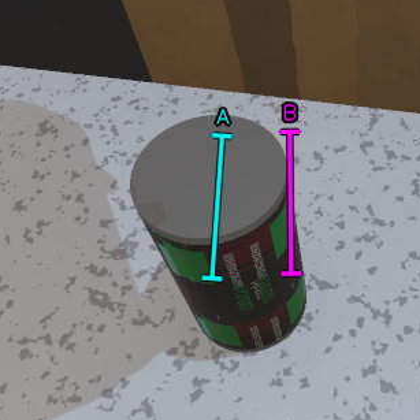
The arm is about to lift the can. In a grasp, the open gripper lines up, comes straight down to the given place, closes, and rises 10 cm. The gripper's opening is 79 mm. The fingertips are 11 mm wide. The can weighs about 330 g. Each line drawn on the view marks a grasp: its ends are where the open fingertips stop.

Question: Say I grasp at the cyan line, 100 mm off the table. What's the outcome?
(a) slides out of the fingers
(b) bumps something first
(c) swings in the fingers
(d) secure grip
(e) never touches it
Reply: d
